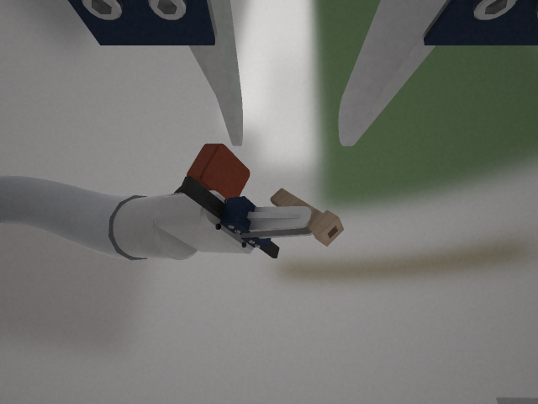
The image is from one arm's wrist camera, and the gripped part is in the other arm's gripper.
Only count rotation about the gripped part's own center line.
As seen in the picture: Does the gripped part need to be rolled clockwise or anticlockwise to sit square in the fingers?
anticlockwise
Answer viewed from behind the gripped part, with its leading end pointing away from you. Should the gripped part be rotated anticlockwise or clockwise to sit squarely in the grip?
clockwise
